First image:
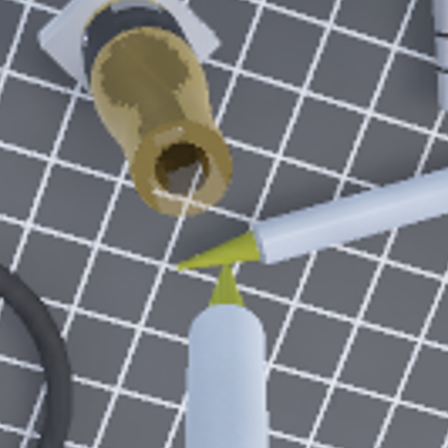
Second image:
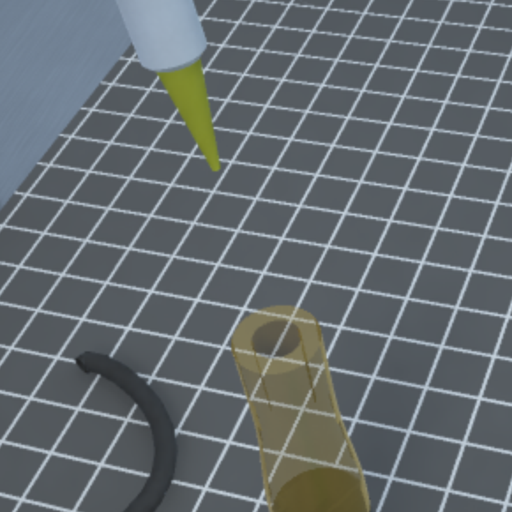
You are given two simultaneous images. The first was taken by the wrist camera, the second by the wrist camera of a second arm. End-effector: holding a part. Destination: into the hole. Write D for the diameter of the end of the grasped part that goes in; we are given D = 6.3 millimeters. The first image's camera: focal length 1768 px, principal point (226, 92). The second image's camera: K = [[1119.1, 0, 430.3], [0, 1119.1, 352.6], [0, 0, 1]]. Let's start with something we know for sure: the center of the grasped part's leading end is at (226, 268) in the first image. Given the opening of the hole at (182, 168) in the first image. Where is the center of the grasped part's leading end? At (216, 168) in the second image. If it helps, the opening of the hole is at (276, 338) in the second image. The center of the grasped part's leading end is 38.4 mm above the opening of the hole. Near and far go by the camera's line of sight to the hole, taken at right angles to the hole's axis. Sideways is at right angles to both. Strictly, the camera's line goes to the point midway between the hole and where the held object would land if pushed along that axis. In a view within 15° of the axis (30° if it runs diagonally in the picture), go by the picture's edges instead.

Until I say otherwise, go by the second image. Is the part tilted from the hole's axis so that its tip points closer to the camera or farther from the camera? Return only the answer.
closer

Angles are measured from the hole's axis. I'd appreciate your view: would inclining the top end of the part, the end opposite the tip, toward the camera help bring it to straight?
Yes

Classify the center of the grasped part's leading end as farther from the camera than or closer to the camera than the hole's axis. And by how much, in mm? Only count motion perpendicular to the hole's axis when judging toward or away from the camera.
0.6 mm closer
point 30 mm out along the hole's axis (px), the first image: (209, 234)
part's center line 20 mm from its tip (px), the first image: (226, 344)
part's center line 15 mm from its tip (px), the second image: (181, 73)
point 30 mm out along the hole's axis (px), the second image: (241, 206)
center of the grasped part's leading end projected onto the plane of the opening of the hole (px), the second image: (264, 344)
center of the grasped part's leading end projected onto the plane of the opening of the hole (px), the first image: (189, 180)

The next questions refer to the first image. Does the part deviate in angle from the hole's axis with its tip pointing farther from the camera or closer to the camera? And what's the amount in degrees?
3° closer

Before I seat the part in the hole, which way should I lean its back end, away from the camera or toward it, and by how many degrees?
Toward the camera, by 3 degrees.
